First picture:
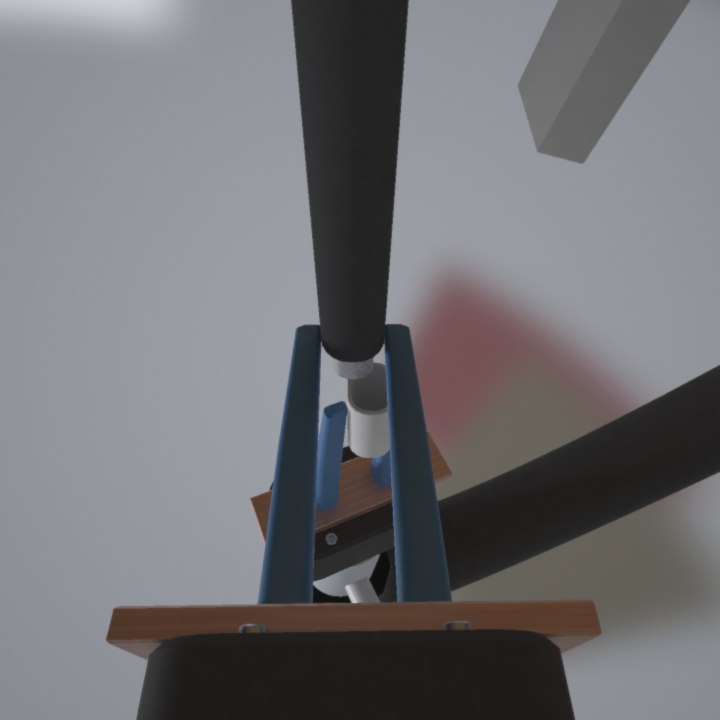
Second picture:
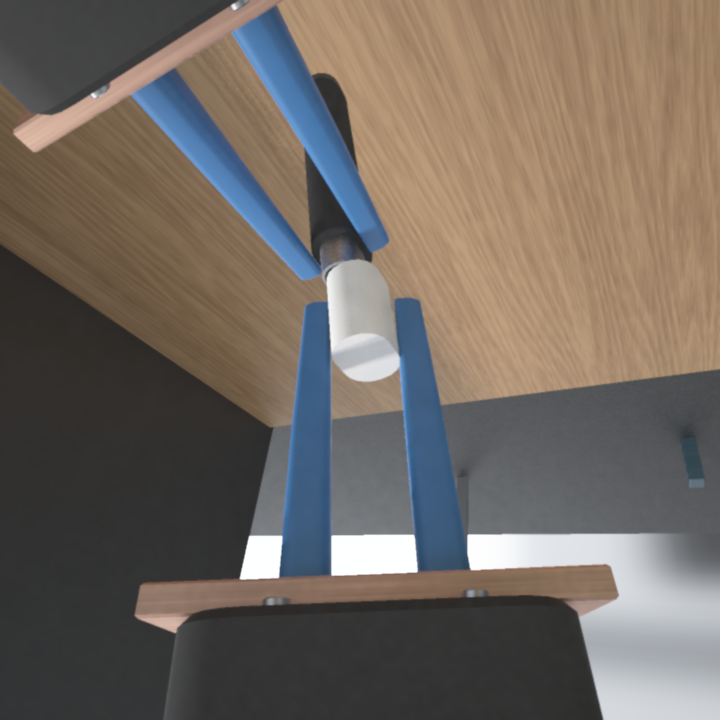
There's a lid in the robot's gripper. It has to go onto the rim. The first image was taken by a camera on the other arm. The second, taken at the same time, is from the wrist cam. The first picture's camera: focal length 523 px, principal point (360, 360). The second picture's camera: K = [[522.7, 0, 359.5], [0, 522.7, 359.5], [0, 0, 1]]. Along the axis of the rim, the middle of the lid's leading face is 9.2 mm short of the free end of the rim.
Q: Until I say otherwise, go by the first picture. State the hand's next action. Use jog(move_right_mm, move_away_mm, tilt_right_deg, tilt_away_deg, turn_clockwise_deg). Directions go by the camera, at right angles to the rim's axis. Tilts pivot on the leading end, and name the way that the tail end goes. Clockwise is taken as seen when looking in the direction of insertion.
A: jog(-5.8, 5.0, 0, 3, 1)

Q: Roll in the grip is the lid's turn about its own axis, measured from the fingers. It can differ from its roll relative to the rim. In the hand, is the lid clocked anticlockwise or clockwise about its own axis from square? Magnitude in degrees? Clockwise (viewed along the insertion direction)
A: anticlockwise, 24°

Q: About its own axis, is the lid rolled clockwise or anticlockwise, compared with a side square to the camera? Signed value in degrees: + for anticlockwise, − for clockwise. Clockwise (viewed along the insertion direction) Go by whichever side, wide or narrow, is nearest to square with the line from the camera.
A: -2
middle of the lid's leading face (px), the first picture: (371, 387)
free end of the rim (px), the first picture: (353, 355)
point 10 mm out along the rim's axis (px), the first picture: (353, 374)
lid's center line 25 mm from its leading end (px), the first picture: (370, 429)
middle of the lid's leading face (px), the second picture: (357, 285)
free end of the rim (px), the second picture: (345, 280)
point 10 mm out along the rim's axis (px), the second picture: (348, 304)
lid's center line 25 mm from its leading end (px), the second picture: (365, 352)
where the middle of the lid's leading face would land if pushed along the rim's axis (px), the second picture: (354, 263)
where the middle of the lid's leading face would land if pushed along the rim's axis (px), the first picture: (372, 370)

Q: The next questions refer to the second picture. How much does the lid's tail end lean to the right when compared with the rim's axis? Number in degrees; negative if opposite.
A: -1
